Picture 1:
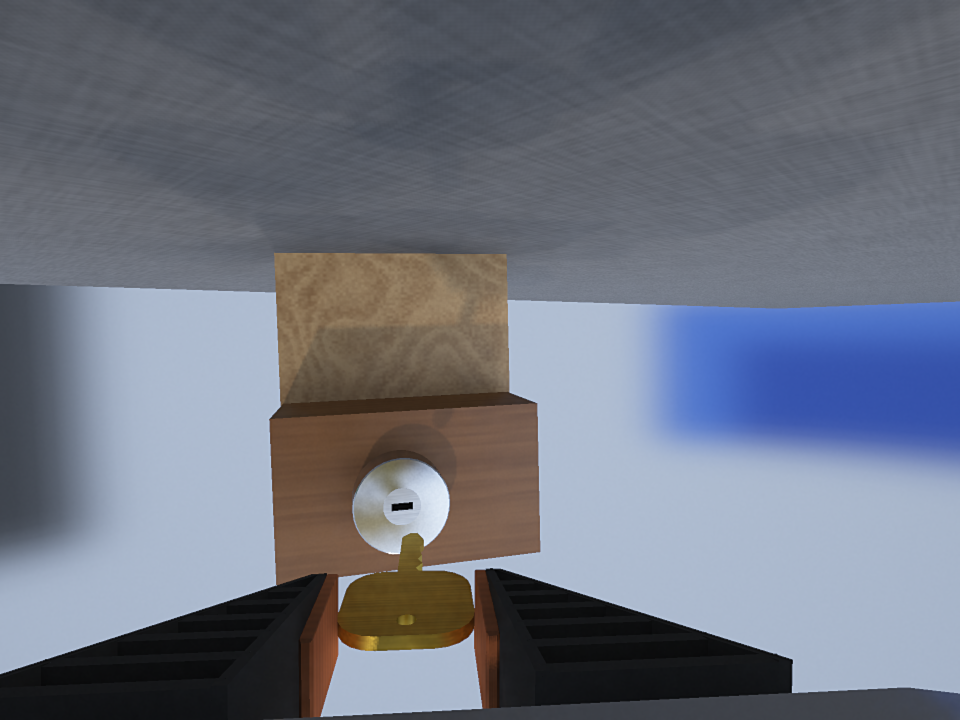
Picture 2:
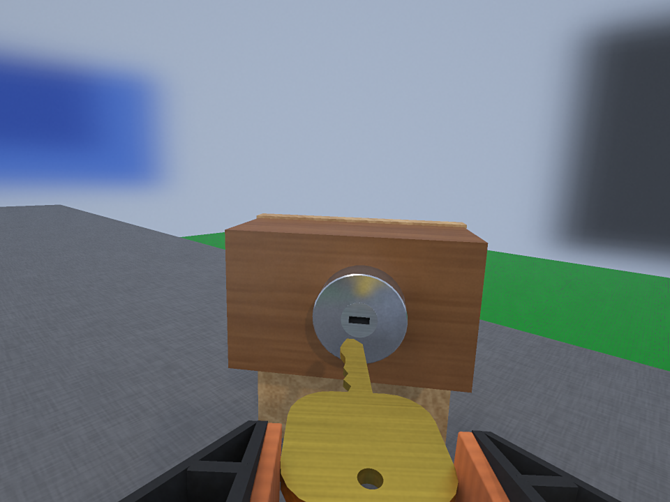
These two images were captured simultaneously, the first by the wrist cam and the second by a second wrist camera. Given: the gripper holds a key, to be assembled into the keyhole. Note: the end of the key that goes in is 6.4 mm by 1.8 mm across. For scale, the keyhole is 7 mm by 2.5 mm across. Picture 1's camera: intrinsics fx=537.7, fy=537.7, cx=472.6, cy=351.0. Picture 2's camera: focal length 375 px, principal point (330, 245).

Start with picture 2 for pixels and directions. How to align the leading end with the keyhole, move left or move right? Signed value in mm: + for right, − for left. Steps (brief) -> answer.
Leading end at (350, 341), keyhole at (359, 320)
Gap along the axis ≈ 21.1 mm
Pushed straight in, it lands at (355, 314)
Its miss has a component of 4.6 px left
Scale that way ≈ 3.0 px/mm
Offset = 4.6 / 3.0 = 1.5 mm
Answer: 1.5
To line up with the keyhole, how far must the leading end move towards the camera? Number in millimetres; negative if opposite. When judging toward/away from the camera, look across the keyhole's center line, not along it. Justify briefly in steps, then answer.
Picture 2: leading end at (350, 341), keyhole at (359, 320)
Picture 1: leading end at (413, 535), keyhole at (402, 506)
Let g be the gap along the axis, d the offset away from picture 2's camera, and s the offset to the right in picture 2
s ≈ -1.5 mm
In picture 2 it looks 6.3 mm out along the axis: 0.38 g + 0.93 d + 0.01 s = 6.3
In picture 1 it looks 9.0 mm out along the axis: 0.32 g - 0.88 d - 0.35 s = 9.0
Solving: g = 21.3 mm, d = -1.9 mm
Answer: -1.9
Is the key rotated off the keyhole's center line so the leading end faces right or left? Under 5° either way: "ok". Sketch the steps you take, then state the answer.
Leading end at (350, 341)
30 mm back along its center line: (359, 409)
If it were straight, that would be at (337, 406)
The difference has a component of 22.2 px right
At about 5.0 px/mm, that's 22.2 / 5.0 = 4.4 mm
Its rear end leans asin(4.4 / 30) = 8° that way, so its leading end points left
Answer: Left
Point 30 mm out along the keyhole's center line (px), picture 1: (412, 541)
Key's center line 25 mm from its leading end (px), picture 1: (410, 574)
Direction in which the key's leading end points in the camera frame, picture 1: [-0.08, -0.03, 1.00]
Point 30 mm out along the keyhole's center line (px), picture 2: (351, 364)
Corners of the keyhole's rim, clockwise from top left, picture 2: (348, 316), (369, 317), (369, 324), (348, 322)
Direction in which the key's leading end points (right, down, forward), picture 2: [-0.01, -0.20, 0.98]
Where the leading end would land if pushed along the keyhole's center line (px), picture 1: (406, 512)
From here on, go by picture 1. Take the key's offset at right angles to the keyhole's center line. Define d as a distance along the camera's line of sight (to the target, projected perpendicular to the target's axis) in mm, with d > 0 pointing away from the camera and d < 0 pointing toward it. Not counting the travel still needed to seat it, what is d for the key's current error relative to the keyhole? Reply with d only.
2.3
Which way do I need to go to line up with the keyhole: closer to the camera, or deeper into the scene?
Closer to the camera.
